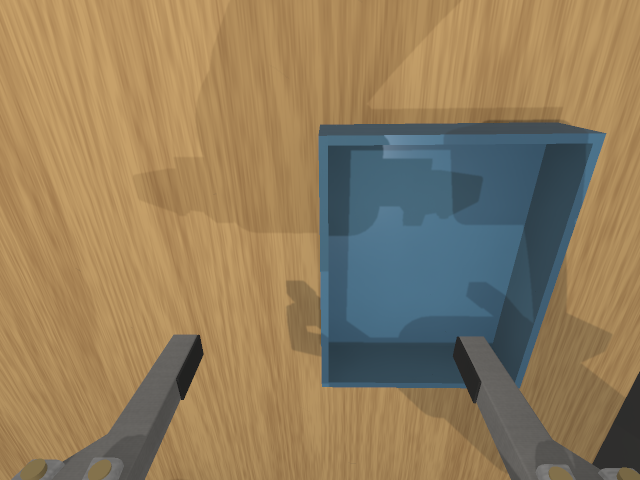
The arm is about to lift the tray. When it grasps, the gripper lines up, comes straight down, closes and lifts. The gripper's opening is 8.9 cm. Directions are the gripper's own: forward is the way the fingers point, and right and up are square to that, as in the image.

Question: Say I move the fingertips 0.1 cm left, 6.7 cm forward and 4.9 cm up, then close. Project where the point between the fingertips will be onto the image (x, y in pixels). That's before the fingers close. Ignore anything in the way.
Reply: [324, 161]

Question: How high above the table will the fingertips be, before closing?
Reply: 2.0 cm

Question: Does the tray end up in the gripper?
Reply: Yes
